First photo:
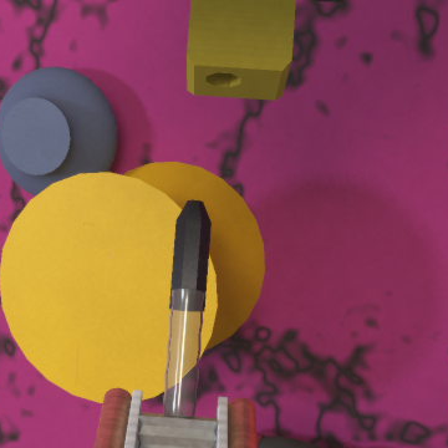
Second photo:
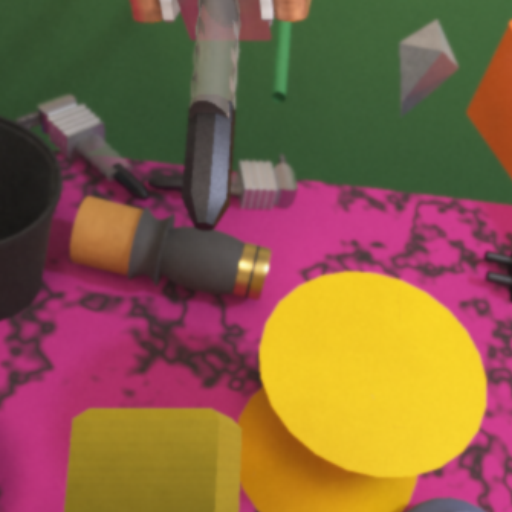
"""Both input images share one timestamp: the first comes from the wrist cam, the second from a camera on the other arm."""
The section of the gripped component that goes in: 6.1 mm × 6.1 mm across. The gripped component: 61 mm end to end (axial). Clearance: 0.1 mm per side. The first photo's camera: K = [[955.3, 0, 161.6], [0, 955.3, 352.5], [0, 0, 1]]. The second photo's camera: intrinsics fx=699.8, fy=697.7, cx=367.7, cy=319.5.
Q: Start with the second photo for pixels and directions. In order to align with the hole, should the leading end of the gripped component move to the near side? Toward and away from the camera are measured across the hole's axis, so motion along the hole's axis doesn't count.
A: no

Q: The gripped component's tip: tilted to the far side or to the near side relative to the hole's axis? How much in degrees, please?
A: near side, 4°

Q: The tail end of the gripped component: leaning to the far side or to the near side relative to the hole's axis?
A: far side

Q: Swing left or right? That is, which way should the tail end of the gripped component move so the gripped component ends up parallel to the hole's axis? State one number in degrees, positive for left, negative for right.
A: 1

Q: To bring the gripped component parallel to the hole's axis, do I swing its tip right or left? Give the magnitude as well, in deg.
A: right, 1°
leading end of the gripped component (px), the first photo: (195, 201)
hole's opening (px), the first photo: (223, 80)
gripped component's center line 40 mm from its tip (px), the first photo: (177, 434)
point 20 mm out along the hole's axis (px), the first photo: (215, 187)
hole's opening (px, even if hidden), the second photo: (180, 412)
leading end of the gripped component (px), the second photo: (204, 226)
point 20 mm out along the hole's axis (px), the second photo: (188, 271)
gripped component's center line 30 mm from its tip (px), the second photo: (217, 41)
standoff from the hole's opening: 24.4 mm
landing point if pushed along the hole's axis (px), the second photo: (194, 408)
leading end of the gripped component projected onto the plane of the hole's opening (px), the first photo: (205, 65)
